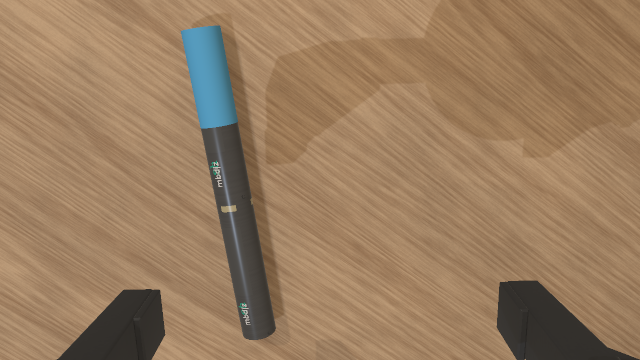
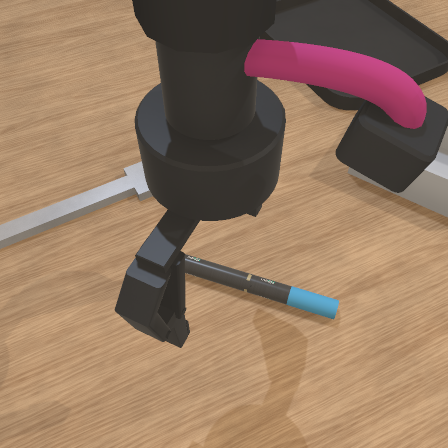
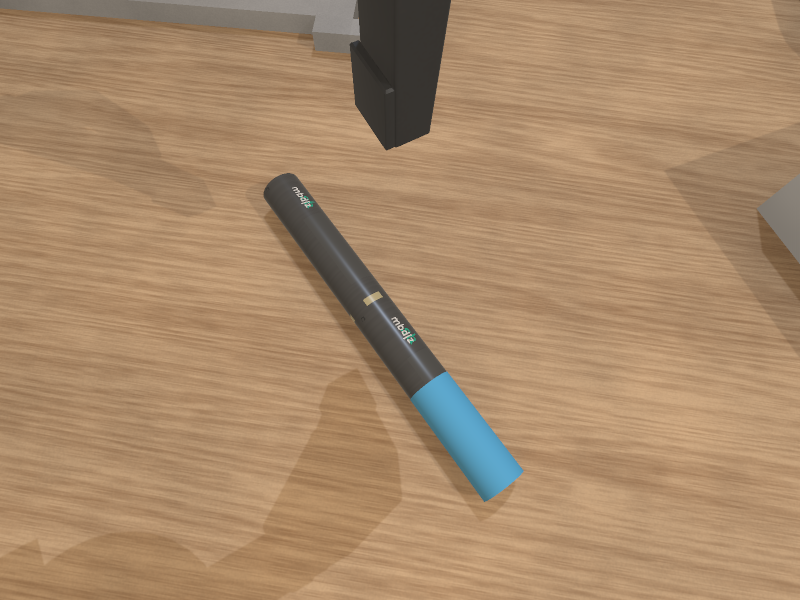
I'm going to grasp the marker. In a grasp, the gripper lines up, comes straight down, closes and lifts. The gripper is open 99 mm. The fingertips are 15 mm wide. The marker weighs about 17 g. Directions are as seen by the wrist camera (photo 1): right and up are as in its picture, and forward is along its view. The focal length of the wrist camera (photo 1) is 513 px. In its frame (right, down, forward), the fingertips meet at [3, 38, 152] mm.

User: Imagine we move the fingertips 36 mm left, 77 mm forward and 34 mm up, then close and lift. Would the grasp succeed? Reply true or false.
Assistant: true

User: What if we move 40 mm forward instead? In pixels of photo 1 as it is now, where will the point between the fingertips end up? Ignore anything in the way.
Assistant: [327, 281]

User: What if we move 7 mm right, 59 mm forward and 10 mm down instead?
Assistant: [344, 297]
